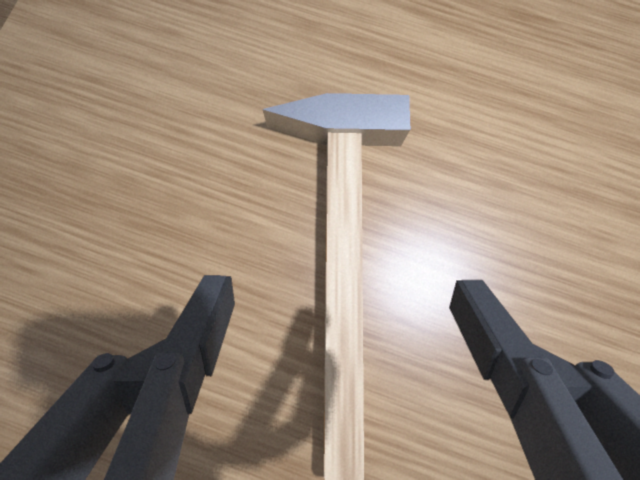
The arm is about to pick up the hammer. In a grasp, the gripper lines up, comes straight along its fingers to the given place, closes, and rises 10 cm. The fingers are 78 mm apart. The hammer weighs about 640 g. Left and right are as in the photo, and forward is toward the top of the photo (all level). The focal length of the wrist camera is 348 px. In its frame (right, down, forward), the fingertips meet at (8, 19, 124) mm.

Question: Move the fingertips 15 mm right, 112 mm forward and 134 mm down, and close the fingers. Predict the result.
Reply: It's held firmly, and lifts cleanly.
